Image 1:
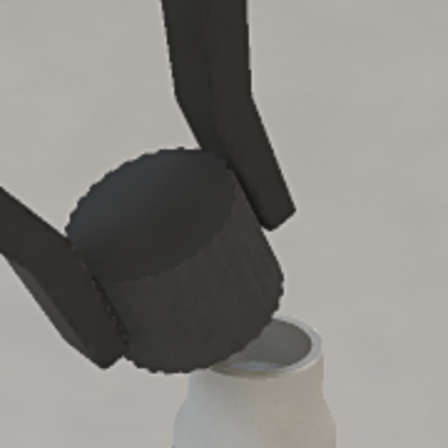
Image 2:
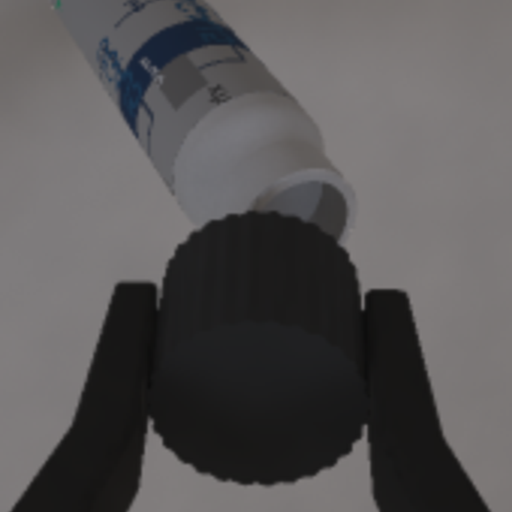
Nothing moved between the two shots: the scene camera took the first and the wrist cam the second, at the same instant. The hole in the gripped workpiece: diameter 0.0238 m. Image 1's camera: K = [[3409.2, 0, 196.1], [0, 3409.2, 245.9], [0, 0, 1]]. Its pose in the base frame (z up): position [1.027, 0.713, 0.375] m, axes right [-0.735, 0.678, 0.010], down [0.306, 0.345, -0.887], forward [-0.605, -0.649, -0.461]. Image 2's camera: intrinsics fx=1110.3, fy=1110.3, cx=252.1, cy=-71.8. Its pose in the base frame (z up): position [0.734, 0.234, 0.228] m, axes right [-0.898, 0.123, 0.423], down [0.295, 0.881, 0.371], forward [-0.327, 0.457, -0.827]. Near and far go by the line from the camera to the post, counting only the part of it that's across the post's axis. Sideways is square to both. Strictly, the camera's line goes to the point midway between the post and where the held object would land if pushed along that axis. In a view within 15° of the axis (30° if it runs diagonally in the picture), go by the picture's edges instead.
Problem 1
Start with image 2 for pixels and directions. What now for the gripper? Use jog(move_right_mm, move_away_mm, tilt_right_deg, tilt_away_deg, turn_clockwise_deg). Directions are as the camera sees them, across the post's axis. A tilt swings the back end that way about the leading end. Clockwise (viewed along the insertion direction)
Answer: jog(10.0, 5.6, 23, 13, 0)

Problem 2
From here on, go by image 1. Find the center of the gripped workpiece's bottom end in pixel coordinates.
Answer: [199, 306]

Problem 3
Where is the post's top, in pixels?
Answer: [256, 343]

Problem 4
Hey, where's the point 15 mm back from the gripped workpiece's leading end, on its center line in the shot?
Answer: [165, 243]

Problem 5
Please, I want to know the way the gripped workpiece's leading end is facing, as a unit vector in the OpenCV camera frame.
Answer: [0.36, 0.68, 0.64]

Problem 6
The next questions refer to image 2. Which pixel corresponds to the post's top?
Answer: [298, 229]

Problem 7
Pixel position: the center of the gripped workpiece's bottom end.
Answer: [261, 290]

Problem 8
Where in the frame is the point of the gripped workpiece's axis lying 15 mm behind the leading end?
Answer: [259, 367]

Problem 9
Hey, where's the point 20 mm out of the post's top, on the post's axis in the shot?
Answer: [360, 310]

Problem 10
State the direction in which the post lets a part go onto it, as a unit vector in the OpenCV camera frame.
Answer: [-0.42, -0.37, 0.83]

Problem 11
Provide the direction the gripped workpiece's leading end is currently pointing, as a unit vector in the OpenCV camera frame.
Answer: [0.03, -0.41, 0.91]

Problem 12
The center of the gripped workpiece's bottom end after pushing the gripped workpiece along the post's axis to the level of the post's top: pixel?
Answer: [233, 248]

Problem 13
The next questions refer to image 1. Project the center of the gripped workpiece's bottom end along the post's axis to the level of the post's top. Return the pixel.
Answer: [198, 361]

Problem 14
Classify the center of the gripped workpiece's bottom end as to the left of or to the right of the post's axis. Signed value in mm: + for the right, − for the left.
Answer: -9.5

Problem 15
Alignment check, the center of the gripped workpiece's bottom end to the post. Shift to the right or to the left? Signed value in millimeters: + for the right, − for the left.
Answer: 9.5
